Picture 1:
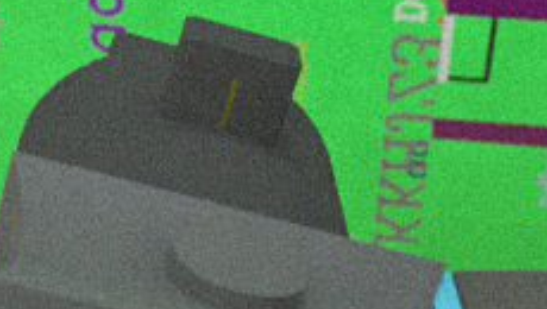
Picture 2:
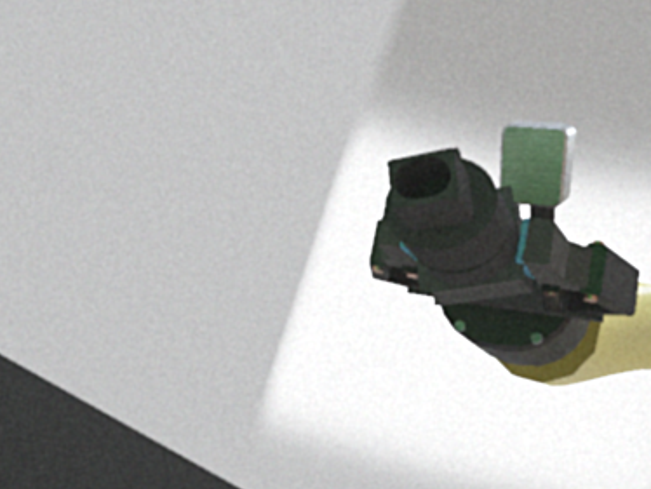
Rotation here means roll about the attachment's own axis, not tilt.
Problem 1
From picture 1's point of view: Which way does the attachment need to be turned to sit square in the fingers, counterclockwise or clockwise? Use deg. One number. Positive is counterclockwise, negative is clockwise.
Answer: 17
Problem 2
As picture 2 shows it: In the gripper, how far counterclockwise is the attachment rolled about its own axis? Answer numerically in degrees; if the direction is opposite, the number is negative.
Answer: 17
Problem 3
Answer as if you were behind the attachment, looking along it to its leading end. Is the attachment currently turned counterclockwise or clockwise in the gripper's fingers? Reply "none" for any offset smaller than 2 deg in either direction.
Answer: Clockwise
